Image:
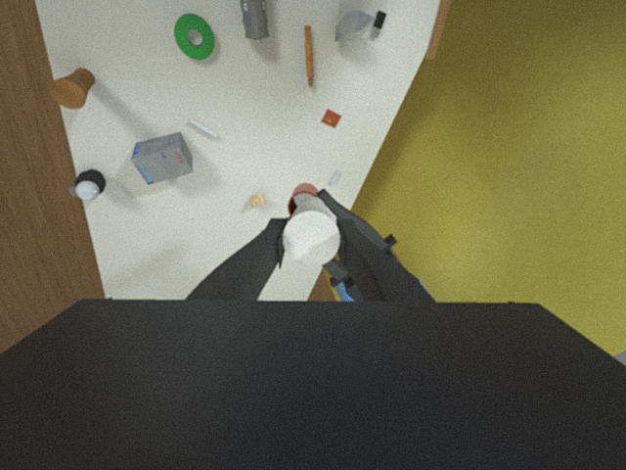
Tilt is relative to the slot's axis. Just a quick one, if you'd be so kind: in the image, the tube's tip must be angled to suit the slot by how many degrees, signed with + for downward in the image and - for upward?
-6.9°

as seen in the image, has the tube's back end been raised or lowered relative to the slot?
it's been raised.

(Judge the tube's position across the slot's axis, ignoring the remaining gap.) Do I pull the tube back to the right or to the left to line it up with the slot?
left

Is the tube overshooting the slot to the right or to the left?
right

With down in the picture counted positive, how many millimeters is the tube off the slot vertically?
2.3 mm
